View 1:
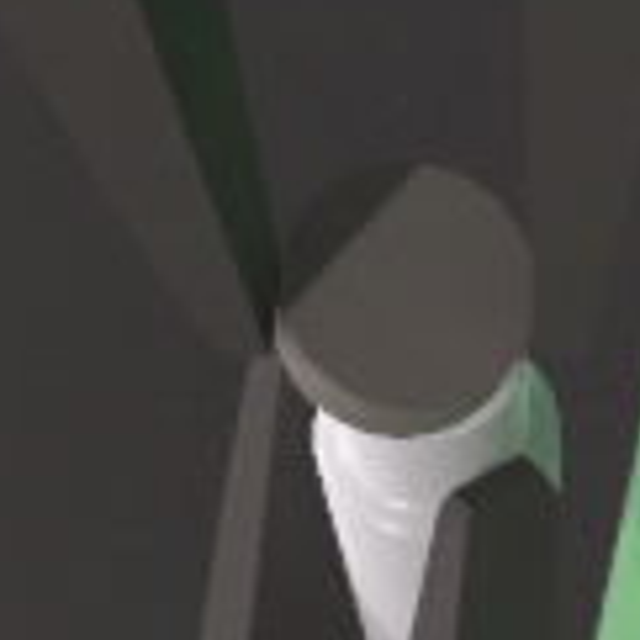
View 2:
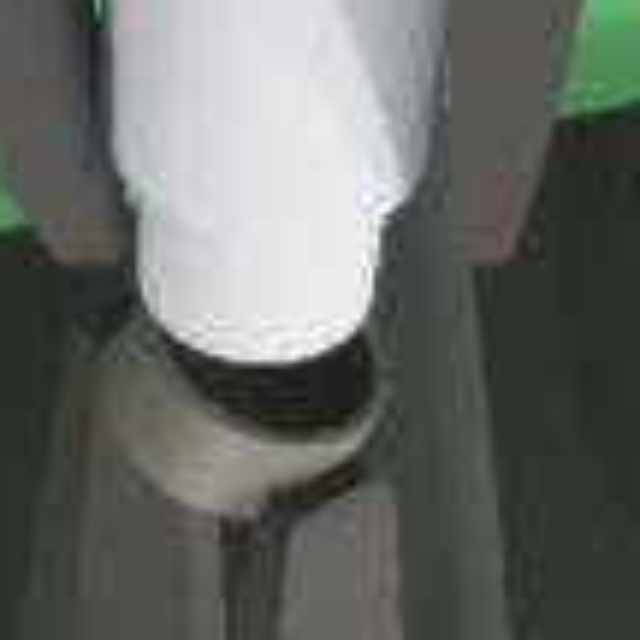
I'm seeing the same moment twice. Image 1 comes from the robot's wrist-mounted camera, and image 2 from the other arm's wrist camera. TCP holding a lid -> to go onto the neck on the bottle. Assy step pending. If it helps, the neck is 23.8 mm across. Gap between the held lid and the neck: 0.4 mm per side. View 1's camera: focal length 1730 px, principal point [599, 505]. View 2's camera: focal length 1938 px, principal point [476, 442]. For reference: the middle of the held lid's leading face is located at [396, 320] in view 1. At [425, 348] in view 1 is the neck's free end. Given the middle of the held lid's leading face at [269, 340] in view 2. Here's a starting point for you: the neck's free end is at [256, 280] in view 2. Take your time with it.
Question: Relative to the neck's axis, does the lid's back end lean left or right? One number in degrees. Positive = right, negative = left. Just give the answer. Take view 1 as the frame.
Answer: 10
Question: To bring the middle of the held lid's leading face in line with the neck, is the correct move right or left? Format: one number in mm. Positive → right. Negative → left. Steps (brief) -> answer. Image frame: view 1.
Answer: Leading end at [396, 320], neck at [425, 348]
Gap along the axis ≈ 6.5 mm
Pushed straight on, it lands at [401, 348]
Its miss has a component of 24.1 px left
Scale that way ≈ 8.52 px/mm
Offset = 24.1 / 8.52 = 2.8 mm
So: 2.8
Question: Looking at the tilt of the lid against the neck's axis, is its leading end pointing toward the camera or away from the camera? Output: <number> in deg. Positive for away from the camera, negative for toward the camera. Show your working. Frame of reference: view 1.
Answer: Leading end at [396, 320]
10 mm back along its center line: [408, 293]
If it were straight, that would be at [389, 272]
The difference has a component of 20.8 px toward the camera
At about 7.81 px/mm, that's 20.8 / 7.81 = 2.7 mm
Its back end leans asin(2.7 / 10) = 16° that way, so its leading end points away from the camera
So: 16
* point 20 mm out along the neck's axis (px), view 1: [413, 255]
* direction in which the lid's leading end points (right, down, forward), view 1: [-0.24, 0.18, 0.95]
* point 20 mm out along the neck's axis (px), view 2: [246, 408]
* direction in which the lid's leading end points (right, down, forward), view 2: [0.45, -0.58, -0.68]
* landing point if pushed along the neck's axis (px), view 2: [273, 297]
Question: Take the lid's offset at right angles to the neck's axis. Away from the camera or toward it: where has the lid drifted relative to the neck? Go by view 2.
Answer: Toward it
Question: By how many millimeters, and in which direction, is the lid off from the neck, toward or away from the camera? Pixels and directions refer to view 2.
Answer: 2.2 mm toward the camera
